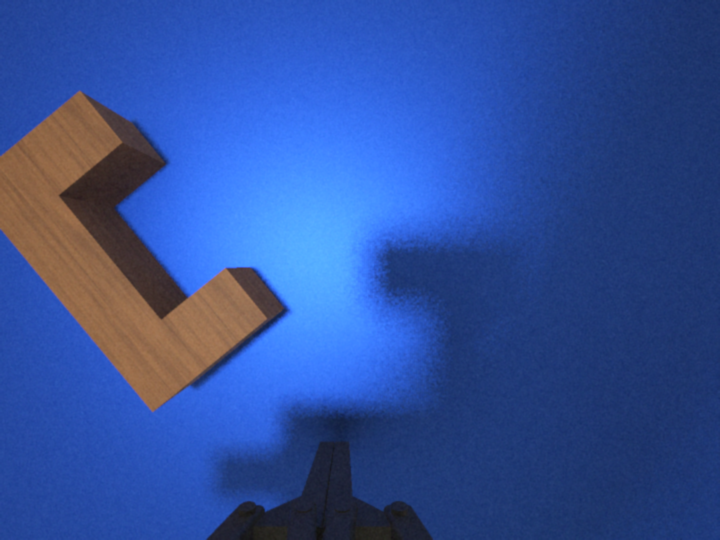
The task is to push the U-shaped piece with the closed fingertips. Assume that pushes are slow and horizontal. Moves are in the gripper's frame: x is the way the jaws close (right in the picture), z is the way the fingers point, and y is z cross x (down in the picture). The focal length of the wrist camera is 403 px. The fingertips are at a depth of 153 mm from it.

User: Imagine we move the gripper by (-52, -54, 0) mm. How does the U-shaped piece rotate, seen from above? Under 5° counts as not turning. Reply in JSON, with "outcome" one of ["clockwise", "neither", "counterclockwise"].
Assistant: {"outcome": "neither"}

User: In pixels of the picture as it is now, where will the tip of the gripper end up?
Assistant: (196, 318)
